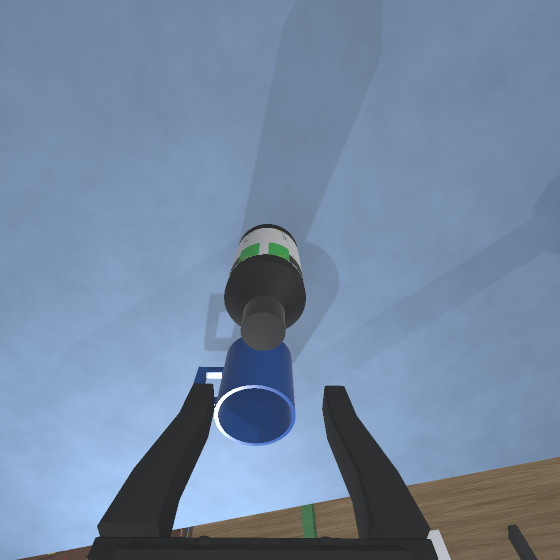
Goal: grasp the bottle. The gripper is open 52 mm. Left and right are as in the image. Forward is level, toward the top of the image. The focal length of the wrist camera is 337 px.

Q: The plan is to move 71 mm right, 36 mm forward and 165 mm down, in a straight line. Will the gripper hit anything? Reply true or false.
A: true

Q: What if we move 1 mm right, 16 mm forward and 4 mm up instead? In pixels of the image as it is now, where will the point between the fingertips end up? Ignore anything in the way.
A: [271, 375]

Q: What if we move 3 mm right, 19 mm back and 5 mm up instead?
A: [275, 435]

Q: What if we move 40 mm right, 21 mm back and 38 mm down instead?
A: [335, 378]

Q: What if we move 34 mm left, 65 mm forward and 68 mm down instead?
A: [211, 227]

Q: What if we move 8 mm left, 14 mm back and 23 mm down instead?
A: [255, 386]

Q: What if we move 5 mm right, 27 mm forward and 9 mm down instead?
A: [279, 339]

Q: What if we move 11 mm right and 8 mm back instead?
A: [292, 409]

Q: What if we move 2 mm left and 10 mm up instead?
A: [264, 412]
